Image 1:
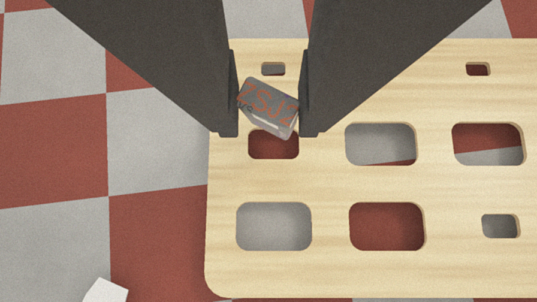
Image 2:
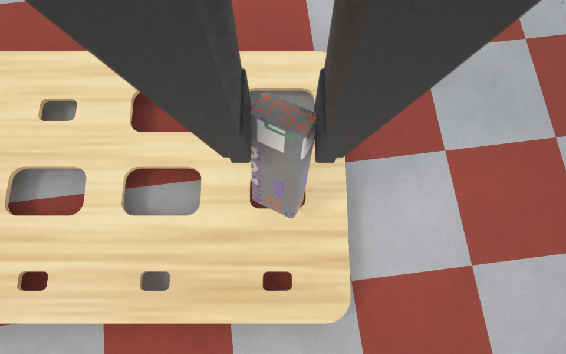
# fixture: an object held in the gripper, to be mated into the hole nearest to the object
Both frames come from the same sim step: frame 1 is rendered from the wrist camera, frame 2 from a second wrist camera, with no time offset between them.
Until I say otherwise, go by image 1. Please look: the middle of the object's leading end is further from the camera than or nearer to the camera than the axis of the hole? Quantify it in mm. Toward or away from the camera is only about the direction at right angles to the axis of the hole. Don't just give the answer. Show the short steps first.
Image 1: bottom at (273, 121), hole at (273, 143)
Image 2: bottom at (277, 199), hole at (277, 190)
Let g be the gap along the axis, d the offset away from image 1's camera, and s the offset to the right in image 1
s ≈ -0.4 mm
In image 1 it looks 9.5 mm out along the axis: 0.29 g + 0.96 d = 9.5
In image 2 it looks -3.5 mm out along the axis: 0.24 g - 0.97 d + 0.08 s = -3.5
Solving: g = 11.5 mm, d = 6.4 mm
Answer: further, 6.4 mm
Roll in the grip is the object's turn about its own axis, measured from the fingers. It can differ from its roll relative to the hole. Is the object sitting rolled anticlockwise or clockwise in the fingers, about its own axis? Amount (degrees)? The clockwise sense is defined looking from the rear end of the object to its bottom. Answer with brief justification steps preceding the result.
Across its bottom, its midline runs from (255, 112) to (291, 130)
Square in the fingers, that would run from (253, 121) to (293, 121)
So it's rolled about 27° clockwise
Answer: clockwise, 27 deg
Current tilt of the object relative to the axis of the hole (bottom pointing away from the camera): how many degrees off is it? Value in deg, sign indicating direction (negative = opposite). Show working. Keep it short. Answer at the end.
If it were straight, the object would be seen about 20° from end-on
It's seen about 6° from end-on
Its rear end leans 20 - 6 = 14° nearer to the camera, so its bottom points further from the camera
Answer: 14
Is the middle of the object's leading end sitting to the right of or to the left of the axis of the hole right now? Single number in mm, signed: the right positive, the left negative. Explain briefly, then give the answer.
Bottom at (273, 121), hole at (273, 143)
Gap along the axis ≈ 11.6 mm
Pushed straight in, it lands at (273, 129)
Its miss has a component of 0.9 px to the left
Scale that way ≈ 2.18 px/mm
Offset = 0.9 / 2.18 = 0.4 mm
Answer: -0.4
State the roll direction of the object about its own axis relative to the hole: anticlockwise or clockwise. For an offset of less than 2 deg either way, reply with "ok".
clockwise
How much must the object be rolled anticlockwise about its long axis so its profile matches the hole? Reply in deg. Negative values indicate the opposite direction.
27
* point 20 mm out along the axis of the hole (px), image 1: (274, 129)
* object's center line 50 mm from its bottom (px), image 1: (268, 105)
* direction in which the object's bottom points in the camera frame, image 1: [0.04, 0.03, 1.00]
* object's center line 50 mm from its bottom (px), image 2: (283, 125)
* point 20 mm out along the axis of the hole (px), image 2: (276, 178)
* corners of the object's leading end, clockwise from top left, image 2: (263, 181), (302, 200), (292, 218), (252, 199)
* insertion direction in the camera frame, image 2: [0.00, 0.27, 0.96]
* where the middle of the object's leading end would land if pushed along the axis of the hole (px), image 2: (277, 205)
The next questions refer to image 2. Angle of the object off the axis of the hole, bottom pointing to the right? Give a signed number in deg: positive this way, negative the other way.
-3
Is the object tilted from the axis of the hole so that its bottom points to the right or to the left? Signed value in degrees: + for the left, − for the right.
3
